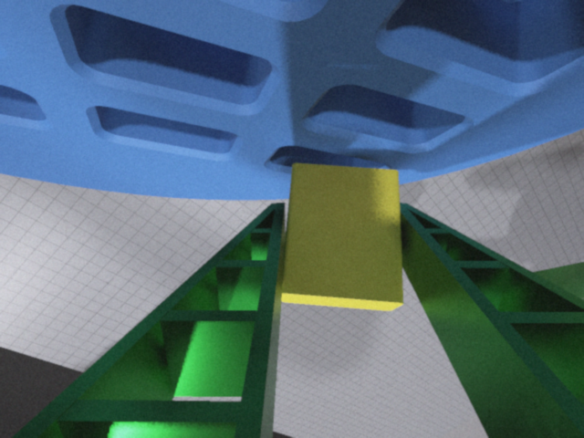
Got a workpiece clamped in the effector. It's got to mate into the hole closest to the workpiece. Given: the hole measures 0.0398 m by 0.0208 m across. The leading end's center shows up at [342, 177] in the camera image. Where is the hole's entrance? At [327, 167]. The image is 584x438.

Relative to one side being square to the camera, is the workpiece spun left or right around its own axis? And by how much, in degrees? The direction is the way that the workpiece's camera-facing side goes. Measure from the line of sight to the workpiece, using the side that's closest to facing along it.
right, 6.4°

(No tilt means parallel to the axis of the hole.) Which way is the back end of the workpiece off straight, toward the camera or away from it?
Toward the camera, by 9.5°.

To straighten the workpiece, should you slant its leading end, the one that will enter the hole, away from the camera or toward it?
toward

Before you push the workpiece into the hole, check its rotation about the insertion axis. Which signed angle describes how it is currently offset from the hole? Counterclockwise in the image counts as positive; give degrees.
+21.8°

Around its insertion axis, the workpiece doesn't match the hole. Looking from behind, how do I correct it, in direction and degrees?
Clockwise by 21.8°

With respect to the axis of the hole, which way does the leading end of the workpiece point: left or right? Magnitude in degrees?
right, 1.1°

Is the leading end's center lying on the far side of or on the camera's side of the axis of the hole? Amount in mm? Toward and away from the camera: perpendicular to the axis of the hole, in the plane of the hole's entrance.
camera's side, 8 mm

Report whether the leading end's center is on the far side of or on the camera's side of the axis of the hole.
camera's side

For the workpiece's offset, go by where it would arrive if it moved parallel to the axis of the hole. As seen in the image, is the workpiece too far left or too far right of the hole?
Too far right

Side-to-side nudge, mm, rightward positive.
-5 mm

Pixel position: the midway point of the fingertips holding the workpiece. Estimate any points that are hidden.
[338, 221]

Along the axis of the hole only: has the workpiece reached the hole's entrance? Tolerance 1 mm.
no

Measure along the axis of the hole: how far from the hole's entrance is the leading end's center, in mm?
7 mm

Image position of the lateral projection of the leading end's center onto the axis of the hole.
[326, 185]

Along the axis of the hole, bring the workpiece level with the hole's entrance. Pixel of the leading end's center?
[342, 158]
